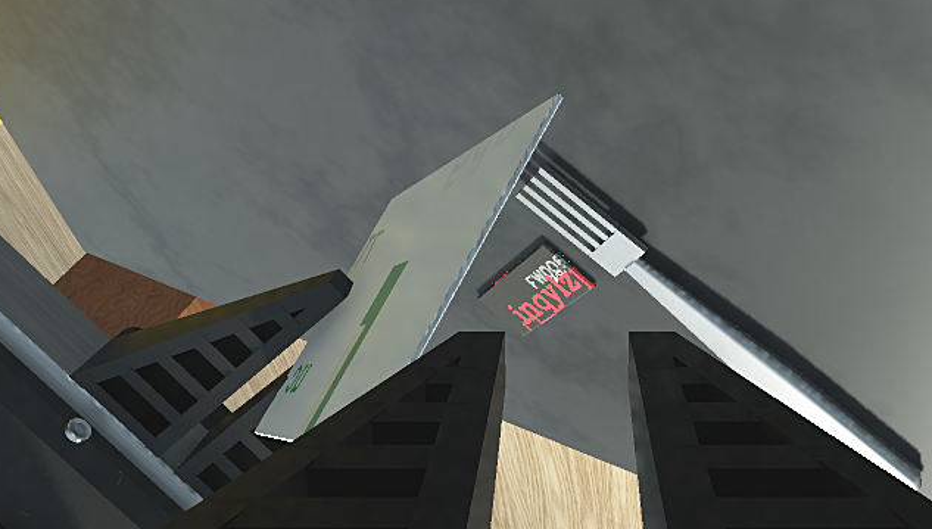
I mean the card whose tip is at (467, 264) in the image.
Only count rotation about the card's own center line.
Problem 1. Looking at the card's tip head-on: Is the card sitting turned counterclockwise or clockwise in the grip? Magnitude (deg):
Counterclockwise, 15°

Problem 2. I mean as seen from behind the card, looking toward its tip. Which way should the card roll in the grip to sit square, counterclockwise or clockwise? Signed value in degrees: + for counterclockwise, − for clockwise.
15

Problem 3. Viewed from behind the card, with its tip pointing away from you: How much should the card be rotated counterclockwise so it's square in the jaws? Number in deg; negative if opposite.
15
